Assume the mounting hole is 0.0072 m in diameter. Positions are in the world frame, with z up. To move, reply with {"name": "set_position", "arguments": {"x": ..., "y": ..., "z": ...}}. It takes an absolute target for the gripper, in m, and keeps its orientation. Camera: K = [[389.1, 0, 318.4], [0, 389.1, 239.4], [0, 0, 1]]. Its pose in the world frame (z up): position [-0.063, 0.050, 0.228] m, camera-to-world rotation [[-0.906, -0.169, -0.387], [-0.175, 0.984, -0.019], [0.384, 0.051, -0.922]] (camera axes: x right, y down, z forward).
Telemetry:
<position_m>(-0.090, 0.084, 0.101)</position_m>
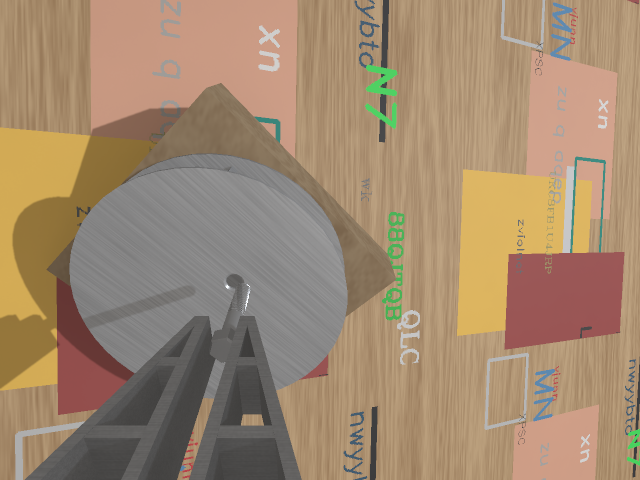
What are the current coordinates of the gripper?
(-0.090, 0.084, 0.101)
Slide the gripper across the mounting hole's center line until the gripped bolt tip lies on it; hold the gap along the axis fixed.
{"name": "set_position", "arguments": {"x": -0.085, "y": 0.090, "z": 0.096}}
